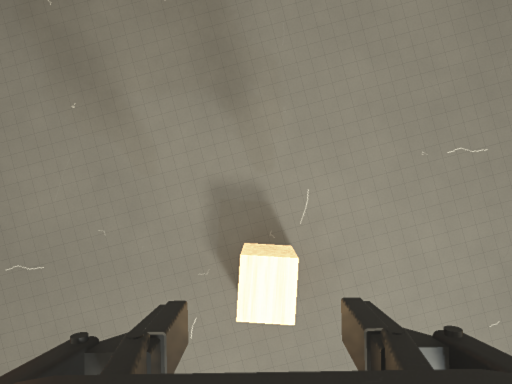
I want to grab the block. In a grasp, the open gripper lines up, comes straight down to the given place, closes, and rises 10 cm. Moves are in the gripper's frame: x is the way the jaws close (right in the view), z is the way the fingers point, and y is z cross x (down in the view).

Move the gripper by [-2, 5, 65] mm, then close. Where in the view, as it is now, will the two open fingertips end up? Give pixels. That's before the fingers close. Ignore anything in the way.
[208, 289] and [311, 287]

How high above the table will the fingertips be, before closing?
36 mm

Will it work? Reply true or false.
true
